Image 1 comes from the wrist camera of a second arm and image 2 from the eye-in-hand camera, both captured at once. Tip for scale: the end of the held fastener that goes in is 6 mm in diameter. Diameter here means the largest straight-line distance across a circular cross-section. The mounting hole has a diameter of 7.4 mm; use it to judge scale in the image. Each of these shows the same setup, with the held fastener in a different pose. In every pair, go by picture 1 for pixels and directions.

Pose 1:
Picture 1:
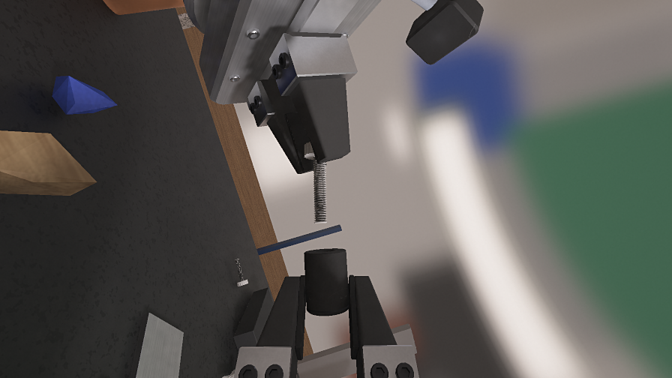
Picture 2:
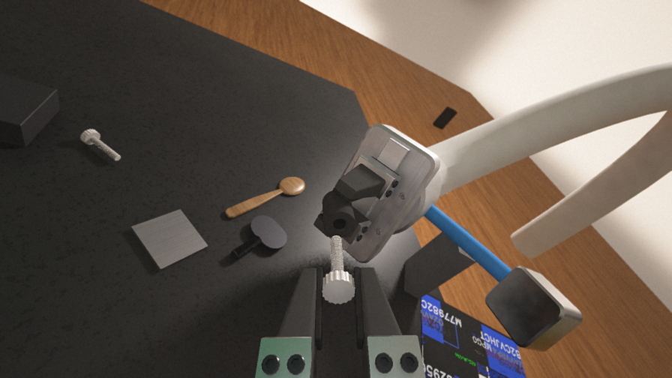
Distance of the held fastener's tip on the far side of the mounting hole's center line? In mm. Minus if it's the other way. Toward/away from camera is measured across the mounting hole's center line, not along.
2.6
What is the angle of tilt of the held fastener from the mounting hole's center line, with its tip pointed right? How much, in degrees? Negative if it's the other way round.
-2
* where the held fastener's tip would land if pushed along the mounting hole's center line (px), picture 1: x=321, y=250
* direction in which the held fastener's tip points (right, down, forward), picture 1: [0.02, 0.99, -0.16]

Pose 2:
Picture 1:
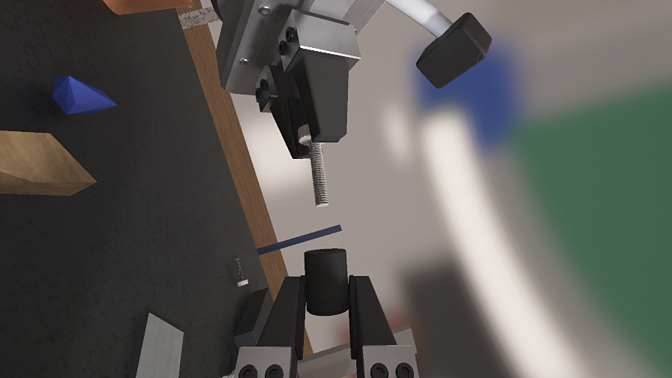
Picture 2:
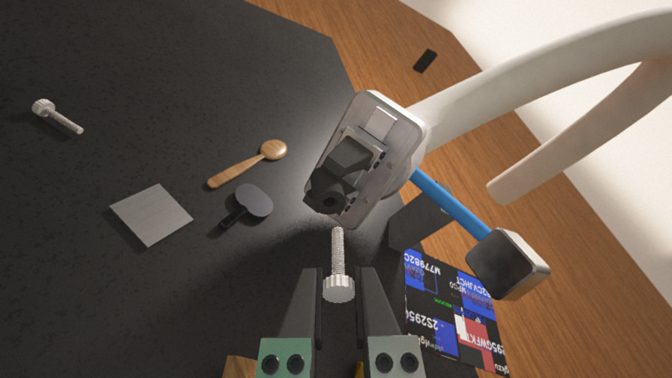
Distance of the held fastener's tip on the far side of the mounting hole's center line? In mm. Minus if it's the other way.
-1.8
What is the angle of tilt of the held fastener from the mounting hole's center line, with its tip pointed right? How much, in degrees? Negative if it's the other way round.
4
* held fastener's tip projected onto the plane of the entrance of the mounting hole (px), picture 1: x=324, y=251
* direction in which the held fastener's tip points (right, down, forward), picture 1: [0.13, 0.97, -0.22]

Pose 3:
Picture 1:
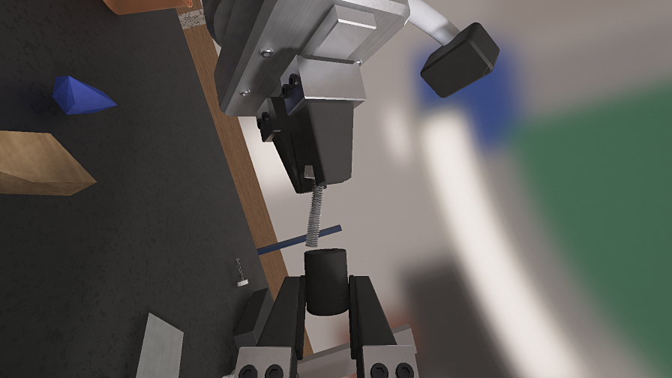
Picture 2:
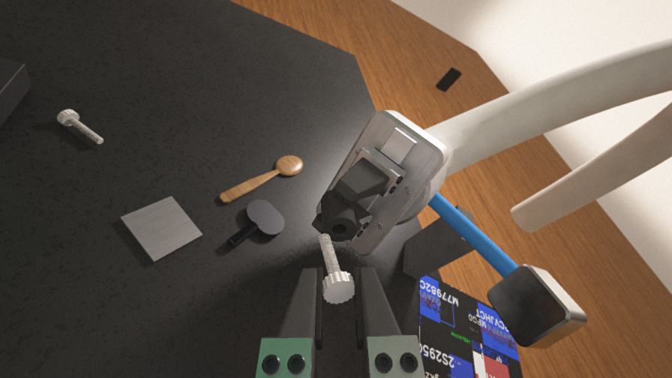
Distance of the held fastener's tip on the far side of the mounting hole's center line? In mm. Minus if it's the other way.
6.1
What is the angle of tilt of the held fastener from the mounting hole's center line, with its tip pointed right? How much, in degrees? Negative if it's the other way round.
-10
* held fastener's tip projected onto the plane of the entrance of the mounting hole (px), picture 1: x=311, y=250
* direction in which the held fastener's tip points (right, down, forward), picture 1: [-0.11, 0.99, -0.03]
